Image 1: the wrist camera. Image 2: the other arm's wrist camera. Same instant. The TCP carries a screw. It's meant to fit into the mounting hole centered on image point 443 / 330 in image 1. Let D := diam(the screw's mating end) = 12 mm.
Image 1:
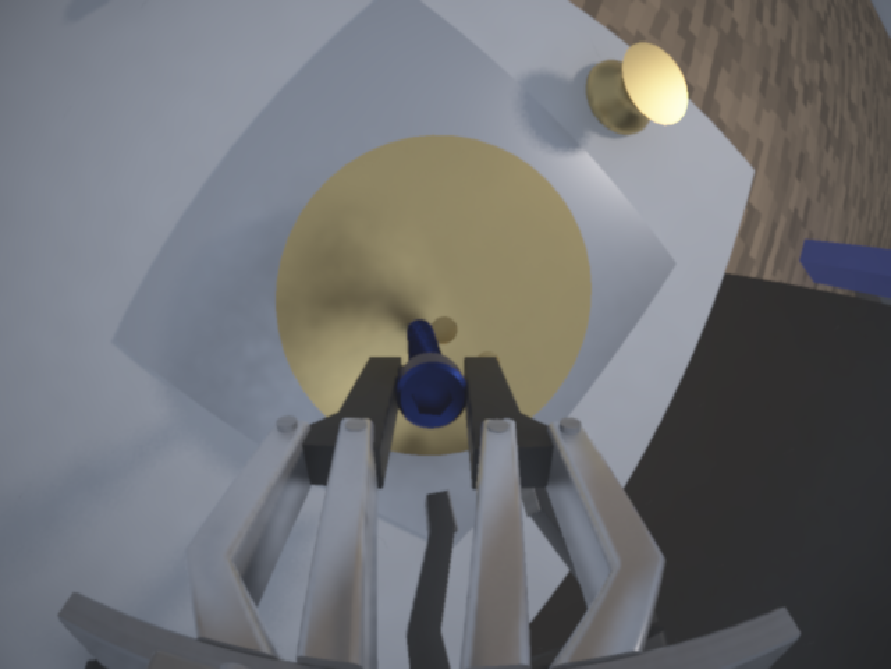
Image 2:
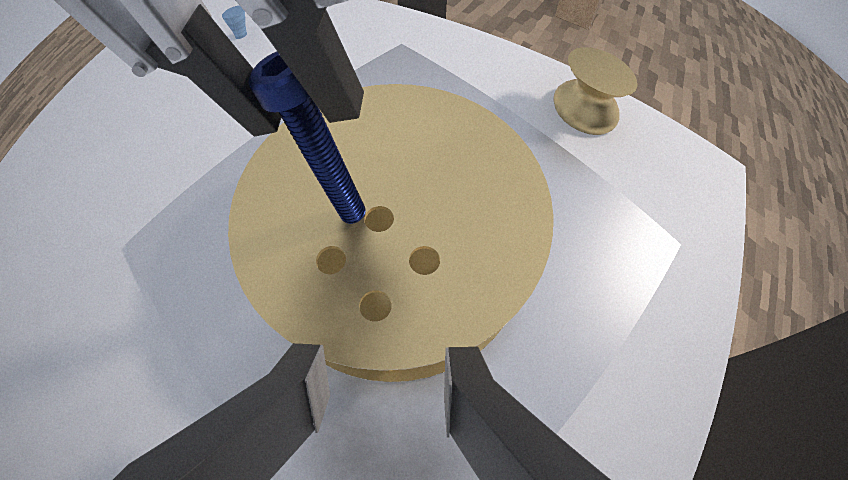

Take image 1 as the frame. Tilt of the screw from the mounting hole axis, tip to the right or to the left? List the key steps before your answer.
Tip at (420, 331)
50 mm back along its center line: (426, 364)
If it were straight, that would be at (449, 365)
The difference has a component of 22.7 px to the left
At about 3.04 px/mm, that's 22.7 / 3.04 = 7.5 mm
Its tail end leans asin(7.5 / 50) = 9° that way, so its tip points to the right
Answer: Right
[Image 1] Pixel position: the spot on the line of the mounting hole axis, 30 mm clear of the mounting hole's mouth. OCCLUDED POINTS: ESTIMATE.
(462, 347)
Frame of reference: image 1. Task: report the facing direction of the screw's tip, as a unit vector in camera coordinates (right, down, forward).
[-0.10, -0.22, 0.97]
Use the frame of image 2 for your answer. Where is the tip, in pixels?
(353, 212)
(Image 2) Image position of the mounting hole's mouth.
(379, 218)
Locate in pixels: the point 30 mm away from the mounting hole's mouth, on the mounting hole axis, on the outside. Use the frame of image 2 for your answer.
(372, 178)
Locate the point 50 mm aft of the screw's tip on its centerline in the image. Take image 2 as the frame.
(311, 133)
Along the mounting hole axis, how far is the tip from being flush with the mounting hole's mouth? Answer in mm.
2.5 mm
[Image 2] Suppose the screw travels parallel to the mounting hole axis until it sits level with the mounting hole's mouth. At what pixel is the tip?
(353, 215)
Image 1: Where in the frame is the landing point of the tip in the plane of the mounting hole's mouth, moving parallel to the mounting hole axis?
(419, 330)
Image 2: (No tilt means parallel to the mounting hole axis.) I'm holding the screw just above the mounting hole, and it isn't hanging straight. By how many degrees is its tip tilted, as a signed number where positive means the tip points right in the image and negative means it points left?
8°
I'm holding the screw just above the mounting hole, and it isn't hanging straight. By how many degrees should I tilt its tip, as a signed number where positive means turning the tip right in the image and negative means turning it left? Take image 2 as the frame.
-8°
